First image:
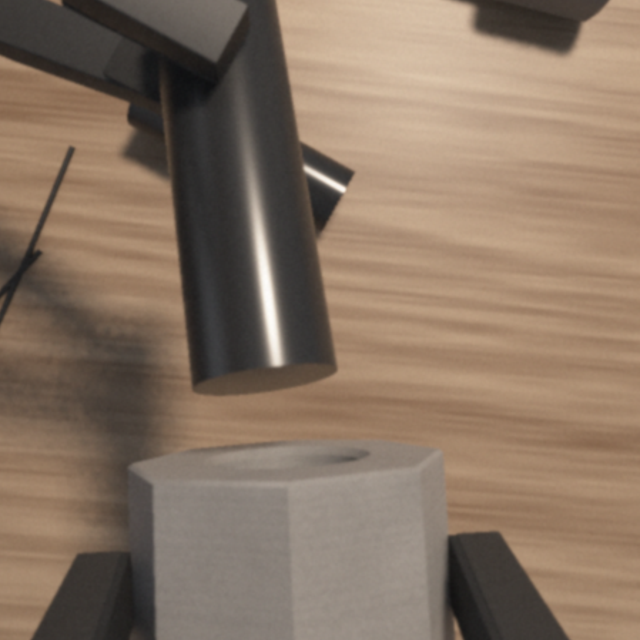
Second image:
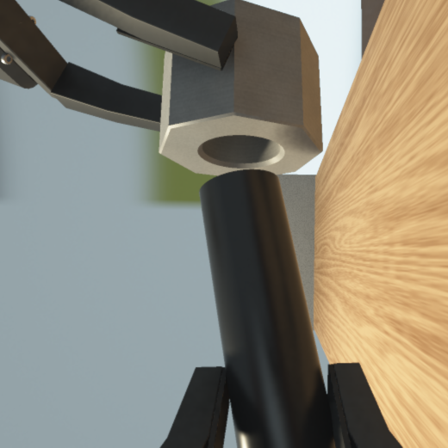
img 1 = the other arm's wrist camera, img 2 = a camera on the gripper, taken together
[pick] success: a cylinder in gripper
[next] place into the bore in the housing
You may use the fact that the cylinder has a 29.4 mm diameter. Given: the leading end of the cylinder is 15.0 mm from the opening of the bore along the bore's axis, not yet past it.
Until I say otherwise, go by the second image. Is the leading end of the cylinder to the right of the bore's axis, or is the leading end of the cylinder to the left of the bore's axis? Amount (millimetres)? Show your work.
Tip at (240, 188), bore at (241, 153)
Gap along the axis ≈ 15.0 mm
Pushed straight in, it lands at (240, 149)
Its miss has a component of 1.5 px to the left
Scale that way ≈ 2.67 px/mm
Offset = 1.5 / 2.67 = 0.6 mm
Answer: 0.6 mm left
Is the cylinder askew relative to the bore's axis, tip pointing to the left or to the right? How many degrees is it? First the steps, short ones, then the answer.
Tip at (240, 188)
50 mm back along its center line: (265, 327)
If it were straight, that would be at (239, 330)
The difference has a component of 26.2 px to the right
At about 3.05 px/mm, that's 26.2 / 3.05 = 8.6 mm
Its back end leans asin(8.6 / 50) = 10° that way, so its tip points to the left
Answer: 10 degrees left
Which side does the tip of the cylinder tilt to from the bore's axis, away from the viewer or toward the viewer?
away
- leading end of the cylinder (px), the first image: (265, 381)
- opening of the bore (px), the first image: (286, 456)
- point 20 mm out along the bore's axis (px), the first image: (282, 355)
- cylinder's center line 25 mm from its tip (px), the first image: (249, 264)
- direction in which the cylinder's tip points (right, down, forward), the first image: [0.15, 0.95, -0.28]
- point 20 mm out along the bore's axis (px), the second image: (241, 203)
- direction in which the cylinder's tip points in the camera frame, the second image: [-0.21, -0.92, 0.33]
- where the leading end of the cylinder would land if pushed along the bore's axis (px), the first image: (268, 457)
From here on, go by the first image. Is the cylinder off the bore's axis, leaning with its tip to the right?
yes
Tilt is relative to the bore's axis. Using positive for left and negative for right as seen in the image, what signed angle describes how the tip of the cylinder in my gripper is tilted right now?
-6°
